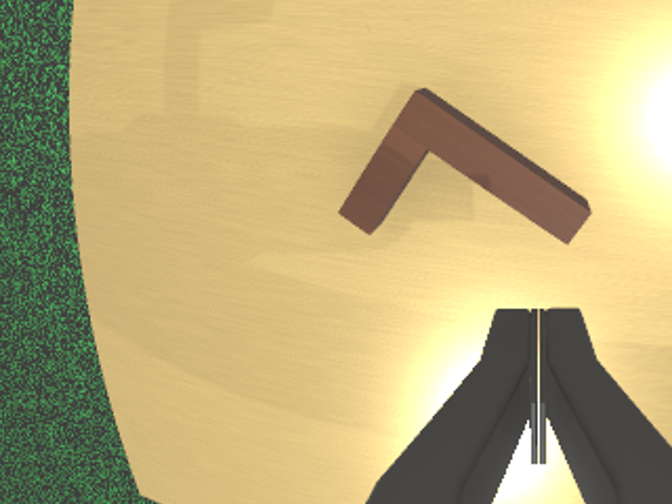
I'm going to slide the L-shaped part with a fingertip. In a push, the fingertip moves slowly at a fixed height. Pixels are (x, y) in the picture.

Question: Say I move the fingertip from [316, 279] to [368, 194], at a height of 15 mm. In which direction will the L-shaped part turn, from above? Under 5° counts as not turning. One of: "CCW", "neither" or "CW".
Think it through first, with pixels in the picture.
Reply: In the picture, it goes mostly up.
The center of mass is at [456, 168].
The push's line passes left of the center of mass.
Pushing up, left of the center of mass, turns it clockwise.
Answer: CW
